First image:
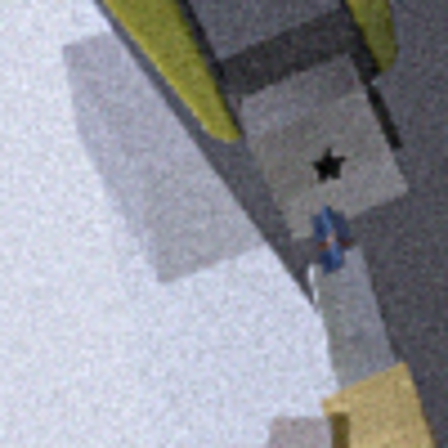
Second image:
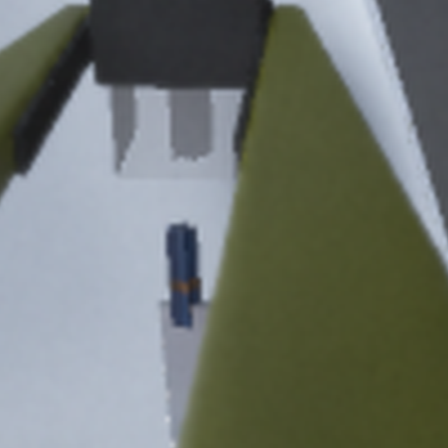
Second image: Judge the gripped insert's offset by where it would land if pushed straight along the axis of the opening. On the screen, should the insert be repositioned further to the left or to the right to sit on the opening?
It should be repositioned further to the right.
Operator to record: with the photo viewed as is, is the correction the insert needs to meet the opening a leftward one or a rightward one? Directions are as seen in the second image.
Rightward
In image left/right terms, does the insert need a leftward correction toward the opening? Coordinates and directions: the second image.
No
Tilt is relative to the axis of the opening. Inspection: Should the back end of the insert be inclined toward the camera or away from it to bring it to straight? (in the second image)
The back end should be inclined 4.6° away from the camera.
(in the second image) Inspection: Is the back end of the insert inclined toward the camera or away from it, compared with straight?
The back end is inclined 4.6° toward the camera.
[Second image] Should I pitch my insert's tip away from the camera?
No.
